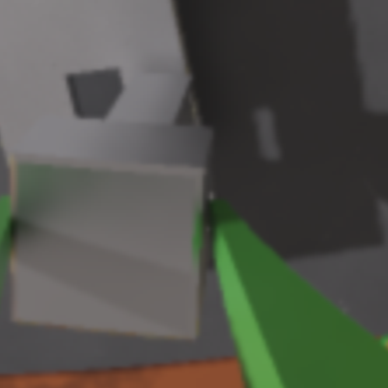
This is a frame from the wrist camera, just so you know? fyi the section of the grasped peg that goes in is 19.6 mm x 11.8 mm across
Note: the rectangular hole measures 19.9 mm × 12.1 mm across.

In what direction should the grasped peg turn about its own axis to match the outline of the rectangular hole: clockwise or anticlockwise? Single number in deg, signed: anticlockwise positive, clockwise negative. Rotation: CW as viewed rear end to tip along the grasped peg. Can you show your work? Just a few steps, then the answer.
Across its tip, its midline runs from (134, 116) to (189, 120)
Matched to the rectangular hole, that would run from (134, 122) to (189, 114)
So it's rolled about 12° clockwise
Answer: 12

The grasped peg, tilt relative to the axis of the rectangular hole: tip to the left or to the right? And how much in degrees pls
4° right

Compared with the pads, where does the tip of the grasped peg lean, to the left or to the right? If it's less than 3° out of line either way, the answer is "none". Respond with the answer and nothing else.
Right

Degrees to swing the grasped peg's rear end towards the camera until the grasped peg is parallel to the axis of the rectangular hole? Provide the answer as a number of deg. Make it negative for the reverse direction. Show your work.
If it were straight, the grasped peg would be seen about 27° from end-on
It's seen about 17° from end-on
Its rear end leans 27 - 17 = 10° nearer to the camera, so its tip points further from the camera
Answer: -10

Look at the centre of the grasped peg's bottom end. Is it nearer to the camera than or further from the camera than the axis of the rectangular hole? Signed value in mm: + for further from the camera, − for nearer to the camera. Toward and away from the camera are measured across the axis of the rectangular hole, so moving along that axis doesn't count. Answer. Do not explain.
-4.4

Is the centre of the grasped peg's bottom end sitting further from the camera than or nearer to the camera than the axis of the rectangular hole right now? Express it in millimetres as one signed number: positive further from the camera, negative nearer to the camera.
-4.4
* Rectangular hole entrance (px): (101, 112)
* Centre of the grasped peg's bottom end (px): (161, 118)
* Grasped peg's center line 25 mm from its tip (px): (145, 154)
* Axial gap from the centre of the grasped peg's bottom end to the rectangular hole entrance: 4.1 mm
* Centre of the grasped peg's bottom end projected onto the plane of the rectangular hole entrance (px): (163, 110)
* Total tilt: 11°
